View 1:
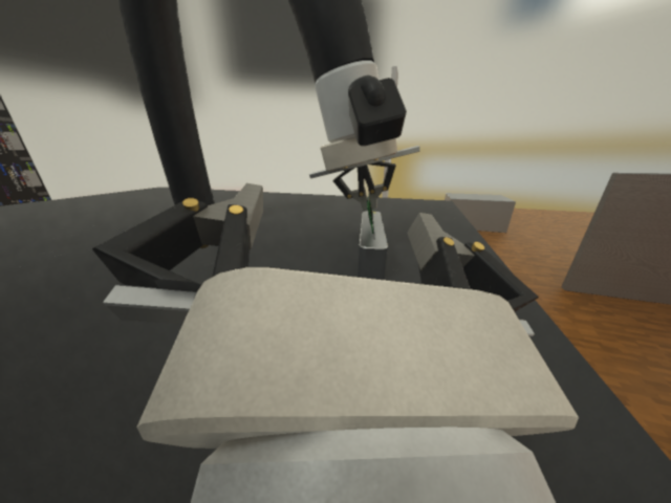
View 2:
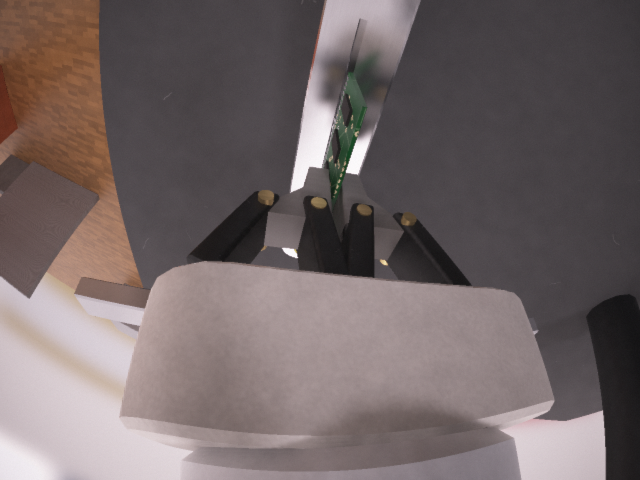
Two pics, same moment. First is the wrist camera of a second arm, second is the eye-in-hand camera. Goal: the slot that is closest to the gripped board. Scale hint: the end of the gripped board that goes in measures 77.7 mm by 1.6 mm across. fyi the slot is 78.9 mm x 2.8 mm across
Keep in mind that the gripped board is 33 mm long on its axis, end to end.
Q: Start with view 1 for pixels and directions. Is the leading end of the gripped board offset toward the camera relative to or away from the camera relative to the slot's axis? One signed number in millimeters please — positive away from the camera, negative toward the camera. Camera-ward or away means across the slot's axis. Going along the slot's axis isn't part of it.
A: 19.5
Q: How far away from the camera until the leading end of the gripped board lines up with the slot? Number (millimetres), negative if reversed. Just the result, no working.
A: -19.5
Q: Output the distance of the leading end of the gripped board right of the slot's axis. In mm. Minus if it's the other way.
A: -0.7
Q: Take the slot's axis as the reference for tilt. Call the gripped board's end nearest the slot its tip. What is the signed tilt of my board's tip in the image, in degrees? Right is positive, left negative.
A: 13°
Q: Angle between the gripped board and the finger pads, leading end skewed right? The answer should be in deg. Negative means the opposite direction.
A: 0
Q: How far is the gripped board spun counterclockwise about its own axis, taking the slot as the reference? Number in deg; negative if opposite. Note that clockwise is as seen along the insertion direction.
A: -1
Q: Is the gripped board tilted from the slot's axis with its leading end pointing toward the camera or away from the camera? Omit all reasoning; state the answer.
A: Away
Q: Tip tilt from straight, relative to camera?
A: 6° away from the camera.
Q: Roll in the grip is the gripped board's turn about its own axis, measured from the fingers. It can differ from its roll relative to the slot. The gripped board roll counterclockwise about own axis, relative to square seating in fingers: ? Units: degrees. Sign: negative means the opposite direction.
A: 0
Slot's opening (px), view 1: (373, 229)
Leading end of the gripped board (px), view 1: (373, 221)
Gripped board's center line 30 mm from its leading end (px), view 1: (368, 200)
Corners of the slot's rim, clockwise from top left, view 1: (371, 221), (373, 221), (375, 239), (372, 239)
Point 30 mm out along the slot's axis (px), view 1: (374, 205)
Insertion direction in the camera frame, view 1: [0.00, 0.92, 0.39]
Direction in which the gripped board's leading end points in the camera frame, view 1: [0.25, 0.87, 0.43]
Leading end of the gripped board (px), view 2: (326, 159)
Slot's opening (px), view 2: (338, 115)
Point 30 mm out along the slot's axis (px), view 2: (321, 157)
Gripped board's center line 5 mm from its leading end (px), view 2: (326, 165)
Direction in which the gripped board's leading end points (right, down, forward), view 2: [-0.03, -0.74, 0.67]
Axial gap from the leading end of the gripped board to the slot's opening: 4.0 mm
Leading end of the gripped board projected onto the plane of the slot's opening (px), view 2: (328, 154)
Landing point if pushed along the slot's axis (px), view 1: (372, 224)
